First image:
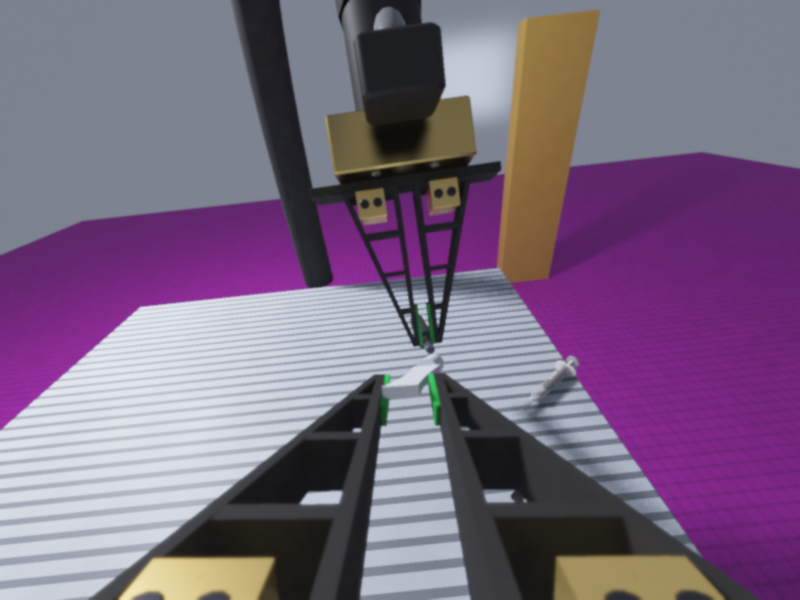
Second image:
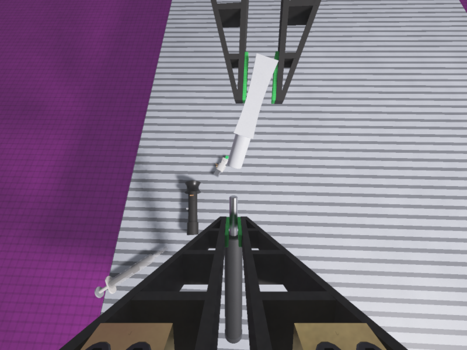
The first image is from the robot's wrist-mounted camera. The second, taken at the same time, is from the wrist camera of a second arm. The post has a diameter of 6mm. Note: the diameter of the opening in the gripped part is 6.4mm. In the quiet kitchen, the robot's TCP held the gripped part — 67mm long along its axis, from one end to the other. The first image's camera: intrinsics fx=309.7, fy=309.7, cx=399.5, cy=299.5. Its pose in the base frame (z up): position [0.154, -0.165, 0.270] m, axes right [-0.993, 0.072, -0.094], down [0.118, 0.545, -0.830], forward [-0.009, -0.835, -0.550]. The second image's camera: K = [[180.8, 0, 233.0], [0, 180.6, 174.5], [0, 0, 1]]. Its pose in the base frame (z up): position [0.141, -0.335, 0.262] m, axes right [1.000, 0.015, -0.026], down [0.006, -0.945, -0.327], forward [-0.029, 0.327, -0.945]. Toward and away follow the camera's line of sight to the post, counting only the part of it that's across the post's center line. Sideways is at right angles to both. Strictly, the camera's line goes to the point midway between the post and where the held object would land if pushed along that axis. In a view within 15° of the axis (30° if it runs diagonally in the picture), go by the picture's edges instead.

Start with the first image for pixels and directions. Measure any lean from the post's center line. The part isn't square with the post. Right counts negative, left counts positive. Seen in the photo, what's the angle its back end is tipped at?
13°
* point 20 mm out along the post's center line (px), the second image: (233, 168)
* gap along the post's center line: 21 mm
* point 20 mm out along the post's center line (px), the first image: (434, 358)

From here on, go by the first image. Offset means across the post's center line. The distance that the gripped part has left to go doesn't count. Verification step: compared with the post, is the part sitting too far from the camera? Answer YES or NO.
YES
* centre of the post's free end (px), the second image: (233, 196)
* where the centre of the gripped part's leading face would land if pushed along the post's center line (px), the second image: (234, 195)
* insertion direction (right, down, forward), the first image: [-0.02, -0.09, 1.00]

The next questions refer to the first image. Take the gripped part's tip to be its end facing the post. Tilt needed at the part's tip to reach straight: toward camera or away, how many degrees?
Toward, 15°
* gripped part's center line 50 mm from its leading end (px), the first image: (412, 381)
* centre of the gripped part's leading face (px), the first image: (434, 363)
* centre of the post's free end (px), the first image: (430, 349)
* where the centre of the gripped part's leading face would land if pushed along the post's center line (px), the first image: (430, 353)
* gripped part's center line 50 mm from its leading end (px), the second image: (257, 89)
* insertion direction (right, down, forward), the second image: [0.00, 0.99, 0.16]
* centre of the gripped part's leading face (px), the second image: (234, 165)
